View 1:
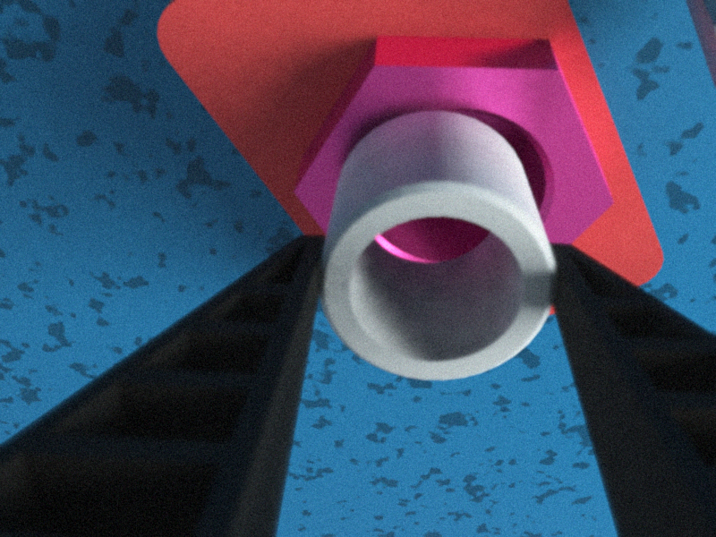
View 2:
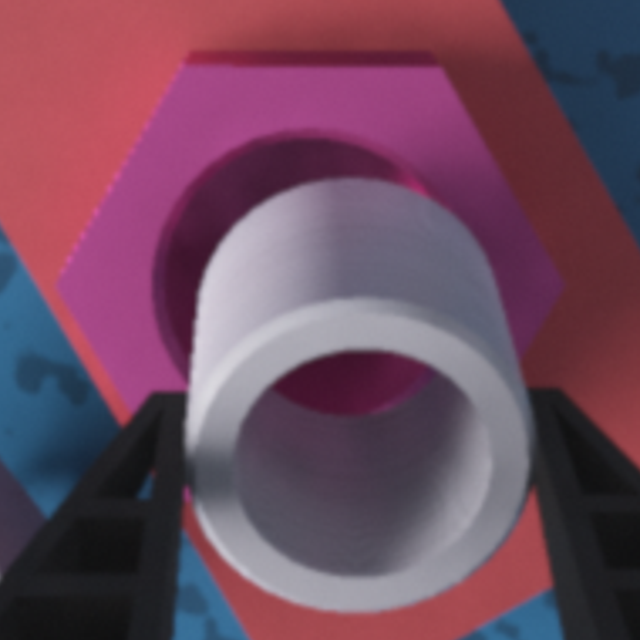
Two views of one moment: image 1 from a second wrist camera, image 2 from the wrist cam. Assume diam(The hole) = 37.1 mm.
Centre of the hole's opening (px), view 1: (452, 197)
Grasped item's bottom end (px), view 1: (430, 203)
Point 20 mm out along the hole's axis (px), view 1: (456, 262)
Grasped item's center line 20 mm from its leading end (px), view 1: (433, 255)
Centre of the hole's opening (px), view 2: (310, 285)
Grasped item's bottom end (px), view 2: (348, 318)
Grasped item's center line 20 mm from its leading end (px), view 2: (356, 405)
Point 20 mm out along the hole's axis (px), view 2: (313, 337)
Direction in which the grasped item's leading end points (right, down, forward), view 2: [-0.02, -0.25, 0.97]
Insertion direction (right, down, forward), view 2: [-0.02, -0.07, 1.00]
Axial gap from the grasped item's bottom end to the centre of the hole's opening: 5.5 mm
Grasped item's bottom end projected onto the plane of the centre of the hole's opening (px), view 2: (347, 304)
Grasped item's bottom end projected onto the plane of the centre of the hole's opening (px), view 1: (430, 186)
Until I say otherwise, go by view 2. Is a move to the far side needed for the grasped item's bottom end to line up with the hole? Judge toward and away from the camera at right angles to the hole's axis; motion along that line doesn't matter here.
No
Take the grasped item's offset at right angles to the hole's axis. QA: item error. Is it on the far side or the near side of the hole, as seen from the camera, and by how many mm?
Far side, 2.8 mm
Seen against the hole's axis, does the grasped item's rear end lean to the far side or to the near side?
Far side
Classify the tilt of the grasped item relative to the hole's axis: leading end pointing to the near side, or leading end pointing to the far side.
Near side
